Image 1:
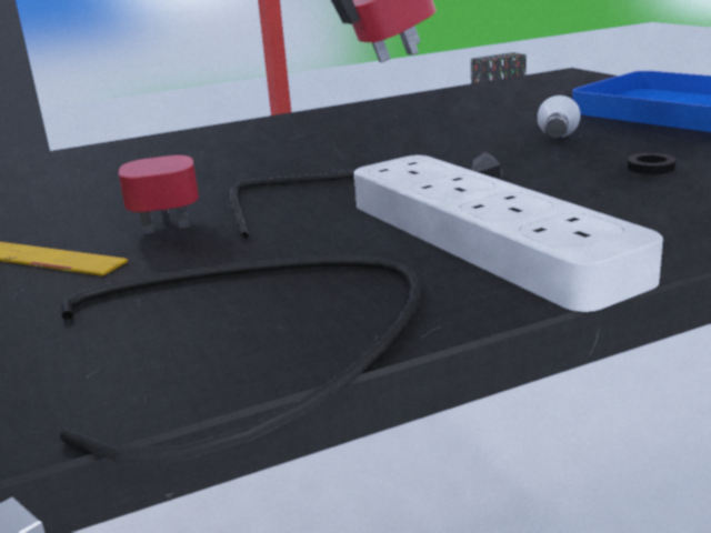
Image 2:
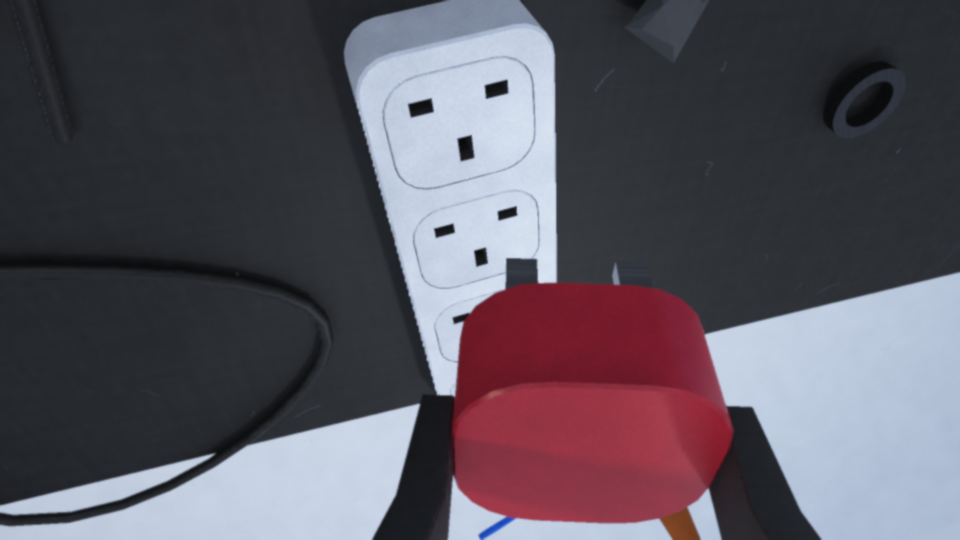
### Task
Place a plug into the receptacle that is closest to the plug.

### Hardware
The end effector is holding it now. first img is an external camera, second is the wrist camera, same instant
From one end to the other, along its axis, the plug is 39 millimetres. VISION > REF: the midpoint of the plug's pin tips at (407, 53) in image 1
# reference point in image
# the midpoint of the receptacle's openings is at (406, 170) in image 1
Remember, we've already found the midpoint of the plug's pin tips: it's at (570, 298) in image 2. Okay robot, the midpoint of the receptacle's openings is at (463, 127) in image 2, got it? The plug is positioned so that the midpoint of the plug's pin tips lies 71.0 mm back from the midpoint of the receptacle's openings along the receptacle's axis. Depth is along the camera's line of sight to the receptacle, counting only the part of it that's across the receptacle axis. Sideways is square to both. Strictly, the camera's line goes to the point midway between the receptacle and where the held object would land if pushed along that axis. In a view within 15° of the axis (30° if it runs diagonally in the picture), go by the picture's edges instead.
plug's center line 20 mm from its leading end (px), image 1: (395, 21)
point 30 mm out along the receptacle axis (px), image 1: (404, 122)
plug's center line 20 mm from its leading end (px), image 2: (577, 372)
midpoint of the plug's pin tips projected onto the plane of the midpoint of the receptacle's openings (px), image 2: (477, 123)
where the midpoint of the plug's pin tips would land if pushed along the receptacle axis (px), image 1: (412, 168)

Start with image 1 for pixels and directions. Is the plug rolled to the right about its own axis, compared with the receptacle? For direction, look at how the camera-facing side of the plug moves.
no

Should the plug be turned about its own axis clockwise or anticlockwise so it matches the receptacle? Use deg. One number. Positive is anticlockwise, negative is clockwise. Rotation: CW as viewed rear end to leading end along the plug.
7

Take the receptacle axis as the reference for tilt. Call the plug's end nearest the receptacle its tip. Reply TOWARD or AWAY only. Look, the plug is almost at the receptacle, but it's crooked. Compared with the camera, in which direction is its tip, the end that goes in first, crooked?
AWAY

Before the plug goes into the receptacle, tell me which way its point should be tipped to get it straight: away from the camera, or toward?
Toward

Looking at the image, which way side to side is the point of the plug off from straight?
Right

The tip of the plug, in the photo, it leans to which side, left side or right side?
right

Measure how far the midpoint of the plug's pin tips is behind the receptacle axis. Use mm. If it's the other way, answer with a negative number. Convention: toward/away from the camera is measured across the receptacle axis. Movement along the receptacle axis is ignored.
2.3

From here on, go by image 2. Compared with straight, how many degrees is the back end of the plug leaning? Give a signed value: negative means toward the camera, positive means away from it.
-11°

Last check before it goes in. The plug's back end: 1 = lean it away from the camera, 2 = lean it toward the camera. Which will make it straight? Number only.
1
